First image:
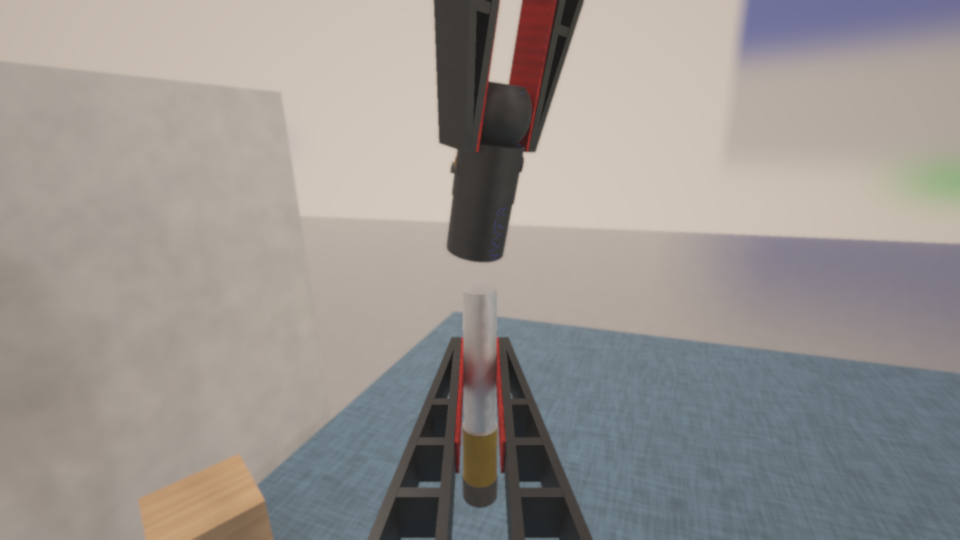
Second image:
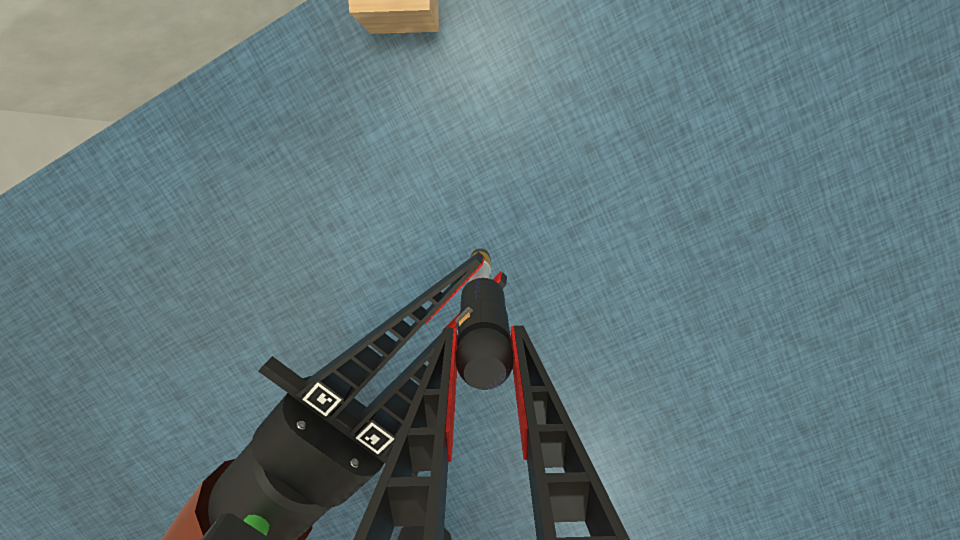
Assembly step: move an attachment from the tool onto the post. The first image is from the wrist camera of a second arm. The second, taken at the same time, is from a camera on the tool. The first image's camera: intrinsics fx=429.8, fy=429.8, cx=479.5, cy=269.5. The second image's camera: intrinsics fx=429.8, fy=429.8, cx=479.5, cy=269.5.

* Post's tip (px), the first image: (479, 288)
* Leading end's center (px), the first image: (474, 250)
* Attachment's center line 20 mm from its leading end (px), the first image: (485, 181)
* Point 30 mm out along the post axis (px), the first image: (479, 180)
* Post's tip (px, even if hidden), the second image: (478, 298)
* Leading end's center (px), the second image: (482, 296)
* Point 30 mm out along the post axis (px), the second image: (477, 327)
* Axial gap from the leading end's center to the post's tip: 10 mm
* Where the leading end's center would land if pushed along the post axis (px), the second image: (482, 288)
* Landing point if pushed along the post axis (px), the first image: (474, 284)
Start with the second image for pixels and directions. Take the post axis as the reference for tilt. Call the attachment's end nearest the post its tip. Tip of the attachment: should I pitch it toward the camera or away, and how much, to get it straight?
Away, 11.5°
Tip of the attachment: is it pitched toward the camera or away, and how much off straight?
Toward, 11.5°
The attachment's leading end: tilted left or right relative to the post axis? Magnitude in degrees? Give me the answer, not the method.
1.5 degrees left
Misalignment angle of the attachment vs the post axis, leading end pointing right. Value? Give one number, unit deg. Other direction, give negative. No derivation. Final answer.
-1.5
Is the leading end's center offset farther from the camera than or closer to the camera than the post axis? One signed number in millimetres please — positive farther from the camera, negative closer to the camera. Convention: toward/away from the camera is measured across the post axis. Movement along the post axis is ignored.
-4
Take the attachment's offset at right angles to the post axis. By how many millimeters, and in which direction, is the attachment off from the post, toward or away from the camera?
4 mm toward the camera
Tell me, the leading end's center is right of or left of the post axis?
Right
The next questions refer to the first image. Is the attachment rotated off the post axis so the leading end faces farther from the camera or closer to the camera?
Farther
